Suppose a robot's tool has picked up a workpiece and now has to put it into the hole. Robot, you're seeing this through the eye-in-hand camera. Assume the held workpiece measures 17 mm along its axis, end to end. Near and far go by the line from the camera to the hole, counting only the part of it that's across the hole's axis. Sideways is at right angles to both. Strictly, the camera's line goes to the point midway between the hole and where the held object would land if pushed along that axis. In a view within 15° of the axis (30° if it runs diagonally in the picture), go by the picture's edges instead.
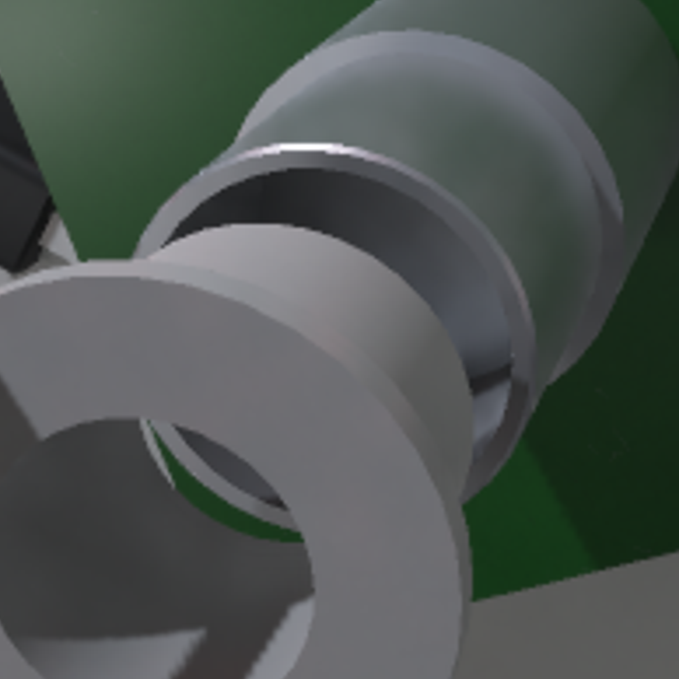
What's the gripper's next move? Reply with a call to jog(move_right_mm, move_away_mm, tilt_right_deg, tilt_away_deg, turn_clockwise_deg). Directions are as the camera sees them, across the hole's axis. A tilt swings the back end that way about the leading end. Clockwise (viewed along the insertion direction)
jog(-0.2, 0.1, 0, 0, 0)
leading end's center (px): [277, 411]
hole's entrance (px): [325, 347]
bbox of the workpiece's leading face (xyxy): [84, 224, 474, 589]
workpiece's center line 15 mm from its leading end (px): [167, 548]
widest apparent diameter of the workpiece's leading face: 403 px
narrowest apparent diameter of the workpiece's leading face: 352 px
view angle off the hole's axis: 36 deg
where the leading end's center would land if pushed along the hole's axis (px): [328, 348]
